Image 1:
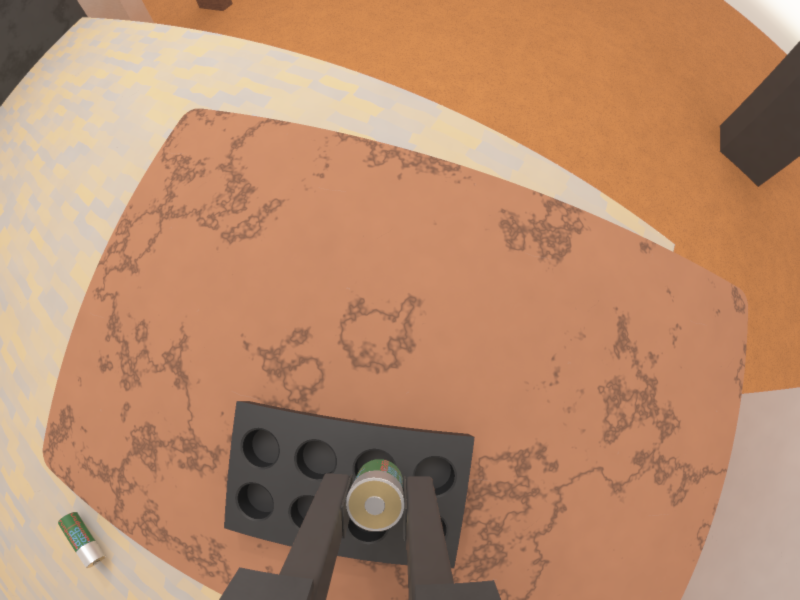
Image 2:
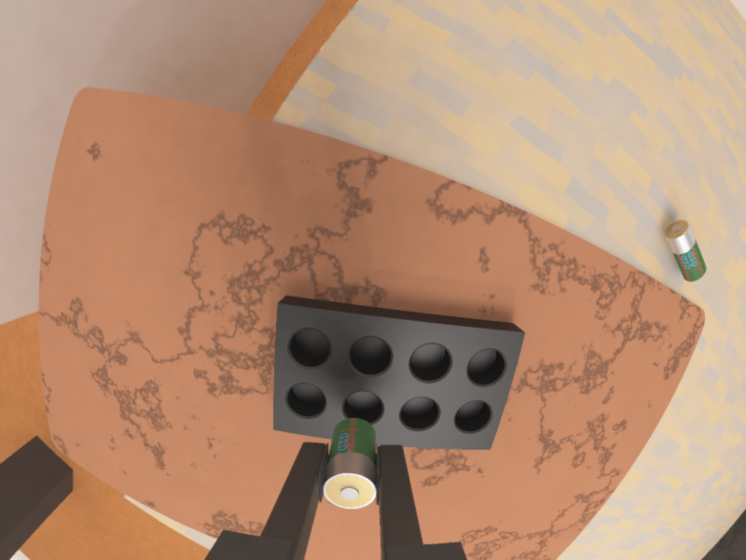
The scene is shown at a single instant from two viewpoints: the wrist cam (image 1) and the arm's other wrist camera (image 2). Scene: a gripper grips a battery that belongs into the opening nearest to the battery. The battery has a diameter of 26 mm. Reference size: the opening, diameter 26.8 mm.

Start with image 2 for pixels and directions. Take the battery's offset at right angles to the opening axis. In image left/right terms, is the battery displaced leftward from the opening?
Yes
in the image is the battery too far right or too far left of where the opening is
too far left
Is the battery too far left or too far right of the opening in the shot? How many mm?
Left, 5 mm
